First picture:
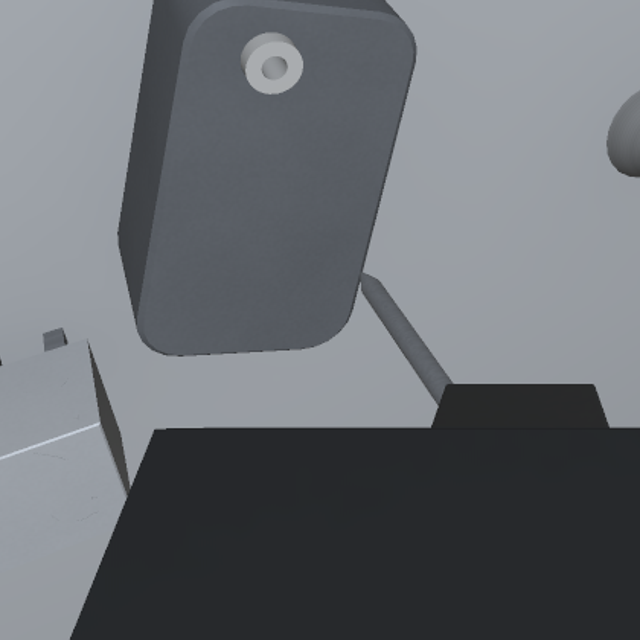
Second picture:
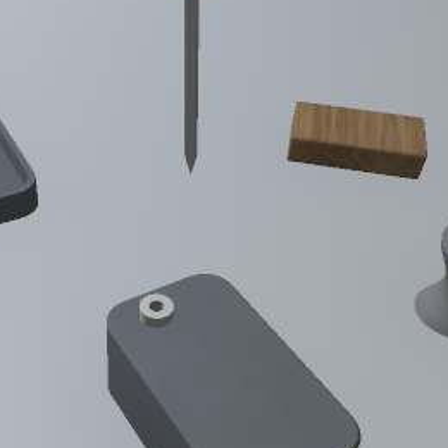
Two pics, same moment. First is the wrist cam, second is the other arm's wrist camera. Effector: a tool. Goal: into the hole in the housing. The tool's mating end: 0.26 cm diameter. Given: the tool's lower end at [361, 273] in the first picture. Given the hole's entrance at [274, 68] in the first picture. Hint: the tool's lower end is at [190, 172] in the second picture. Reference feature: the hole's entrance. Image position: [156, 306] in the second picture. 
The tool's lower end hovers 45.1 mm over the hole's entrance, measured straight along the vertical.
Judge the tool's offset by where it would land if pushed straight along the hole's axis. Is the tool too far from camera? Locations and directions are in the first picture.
Yes
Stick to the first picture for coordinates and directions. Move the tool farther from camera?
No
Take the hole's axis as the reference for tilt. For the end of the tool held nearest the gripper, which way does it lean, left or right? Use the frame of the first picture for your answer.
right
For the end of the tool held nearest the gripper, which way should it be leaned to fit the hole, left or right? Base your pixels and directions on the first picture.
left
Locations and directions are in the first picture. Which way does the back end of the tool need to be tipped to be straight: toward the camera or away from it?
The back end needs to be tipped away from the camera.
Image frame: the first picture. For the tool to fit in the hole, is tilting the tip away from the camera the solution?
No
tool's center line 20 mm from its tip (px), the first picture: [419, 356]
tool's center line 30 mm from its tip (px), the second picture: [191, 14]
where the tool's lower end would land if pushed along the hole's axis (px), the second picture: [176, 322]
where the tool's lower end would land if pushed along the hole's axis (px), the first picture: [275, 112]
